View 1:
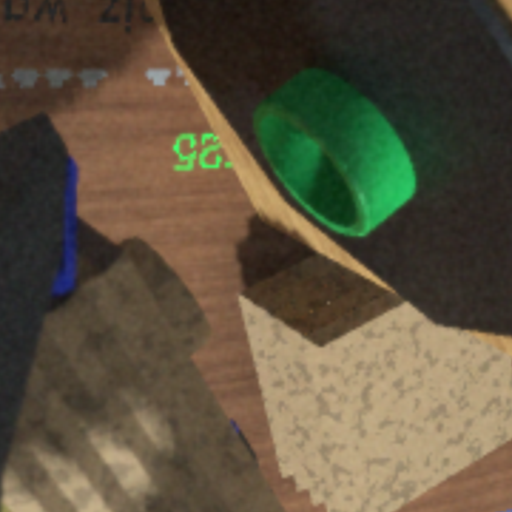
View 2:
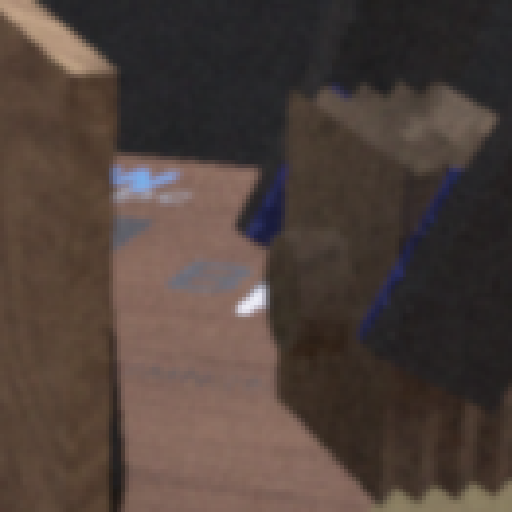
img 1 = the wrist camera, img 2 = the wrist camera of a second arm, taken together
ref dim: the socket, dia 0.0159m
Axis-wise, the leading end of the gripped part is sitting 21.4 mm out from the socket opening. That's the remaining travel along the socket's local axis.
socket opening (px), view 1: [307, 171]
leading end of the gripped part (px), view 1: [170, 286]
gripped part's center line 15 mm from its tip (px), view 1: [60, 375]
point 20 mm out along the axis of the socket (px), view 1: [173, 279]
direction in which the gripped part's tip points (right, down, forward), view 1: [0.78, -0.58, 0.23]
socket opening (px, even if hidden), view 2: [92, 326]
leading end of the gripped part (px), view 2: [281, 294]
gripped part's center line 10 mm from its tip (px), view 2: [366, 289]
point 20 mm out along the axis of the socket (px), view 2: [264, 315]
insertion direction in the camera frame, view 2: [-0.98, 0.09, -0.20]
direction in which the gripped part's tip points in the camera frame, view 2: [-0.98, 0.09, -0.20]
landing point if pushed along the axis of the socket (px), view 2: [96, 306]
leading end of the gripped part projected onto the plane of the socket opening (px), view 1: [317, 168]
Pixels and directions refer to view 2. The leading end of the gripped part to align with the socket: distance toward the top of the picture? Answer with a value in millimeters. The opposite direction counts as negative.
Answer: -2
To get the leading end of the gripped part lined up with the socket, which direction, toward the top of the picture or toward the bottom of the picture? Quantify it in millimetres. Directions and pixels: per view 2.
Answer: down, 2 mm
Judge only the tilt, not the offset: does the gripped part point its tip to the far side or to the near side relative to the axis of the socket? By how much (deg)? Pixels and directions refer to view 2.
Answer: 0 degrees
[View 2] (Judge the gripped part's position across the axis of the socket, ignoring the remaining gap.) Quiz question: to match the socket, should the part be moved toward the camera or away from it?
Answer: Away from it
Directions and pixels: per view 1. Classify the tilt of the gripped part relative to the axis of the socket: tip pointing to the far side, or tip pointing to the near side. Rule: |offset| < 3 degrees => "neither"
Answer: neither
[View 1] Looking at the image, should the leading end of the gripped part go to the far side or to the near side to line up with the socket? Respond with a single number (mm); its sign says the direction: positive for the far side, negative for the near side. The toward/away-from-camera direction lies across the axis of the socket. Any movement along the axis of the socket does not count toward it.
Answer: 3
